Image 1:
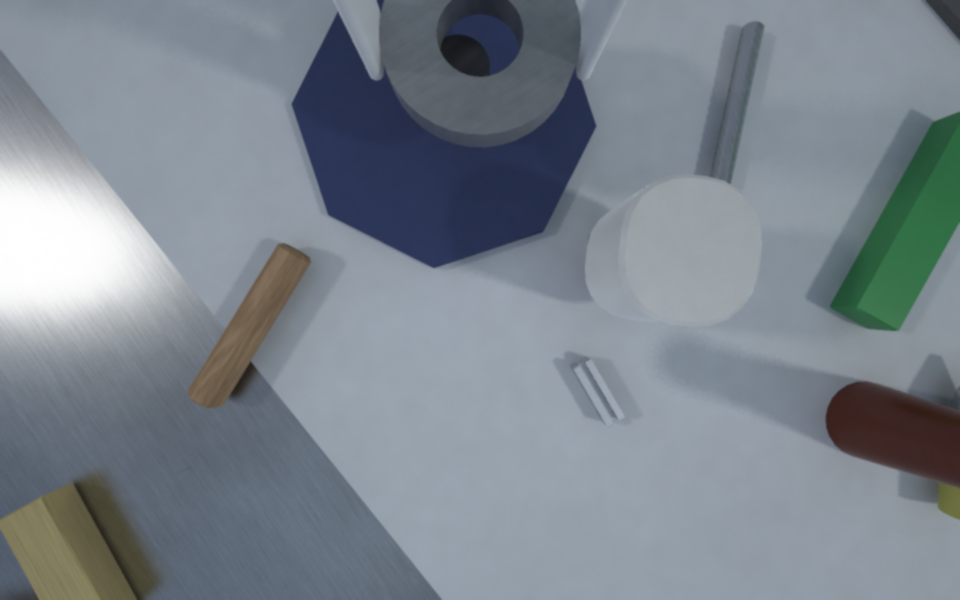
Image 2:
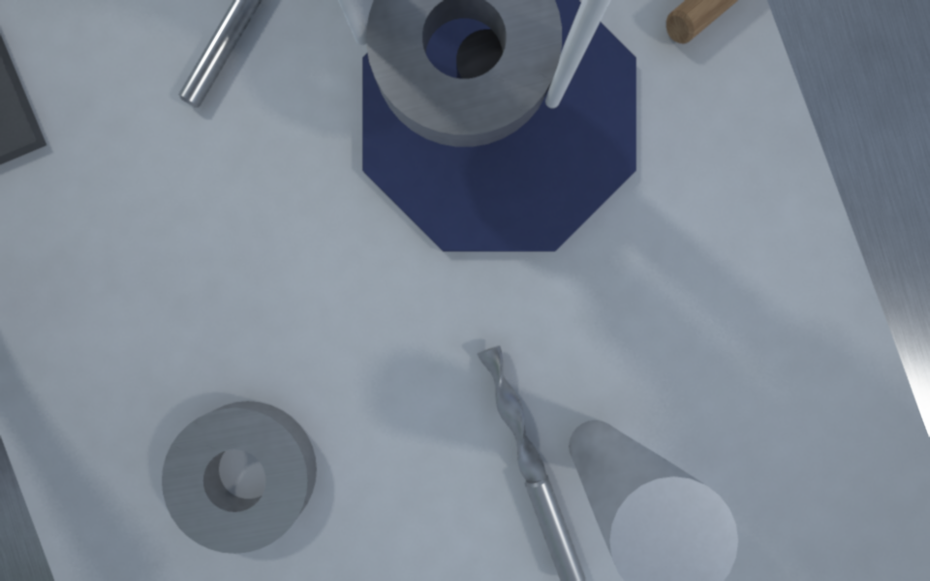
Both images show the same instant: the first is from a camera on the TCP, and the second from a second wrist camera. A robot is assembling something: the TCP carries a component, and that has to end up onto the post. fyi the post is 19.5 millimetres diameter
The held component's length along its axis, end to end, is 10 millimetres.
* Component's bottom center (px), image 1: [479, 54]
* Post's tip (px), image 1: [457, 66]
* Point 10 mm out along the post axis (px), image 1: [456, 47]
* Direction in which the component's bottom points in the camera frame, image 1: [0.00, 0.00, 1.00]
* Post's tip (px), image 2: [487, 59]
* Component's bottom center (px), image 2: [464, 57]
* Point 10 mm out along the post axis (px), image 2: [488, 41]
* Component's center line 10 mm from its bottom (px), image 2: [464, 37]
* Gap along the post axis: 1.9 mm
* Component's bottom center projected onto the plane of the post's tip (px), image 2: [464, 60]
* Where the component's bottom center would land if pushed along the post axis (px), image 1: [479, 58]

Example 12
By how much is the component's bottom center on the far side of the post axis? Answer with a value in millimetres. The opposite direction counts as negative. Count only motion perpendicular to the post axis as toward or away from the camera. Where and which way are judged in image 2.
-0.6

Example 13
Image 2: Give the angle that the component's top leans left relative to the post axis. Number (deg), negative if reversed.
0

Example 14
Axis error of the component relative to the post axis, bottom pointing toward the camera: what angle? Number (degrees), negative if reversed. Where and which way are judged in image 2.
0
